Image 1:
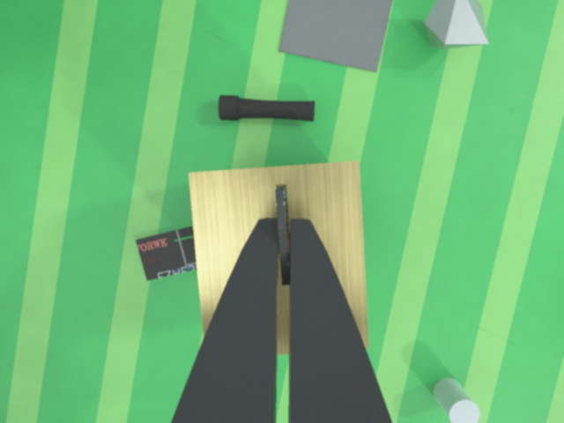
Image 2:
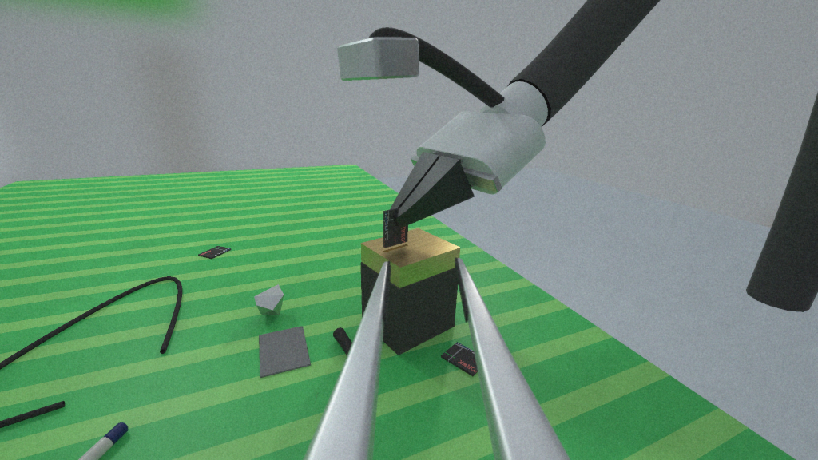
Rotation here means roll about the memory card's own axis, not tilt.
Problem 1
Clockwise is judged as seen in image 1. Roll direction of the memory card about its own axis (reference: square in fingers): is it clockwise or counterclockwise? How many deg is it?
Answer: counterclockwise, 5°

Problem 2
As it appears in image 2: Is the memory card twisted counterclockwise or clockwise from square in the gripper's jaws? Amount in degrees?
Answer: counterclockwise, 5°

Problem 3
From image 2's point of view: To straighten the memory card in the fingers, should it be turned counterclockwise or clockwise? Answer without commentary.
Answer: clockwise

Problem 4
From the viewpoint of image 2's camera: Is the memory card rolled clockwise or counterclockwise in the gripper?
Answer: counterclockwise
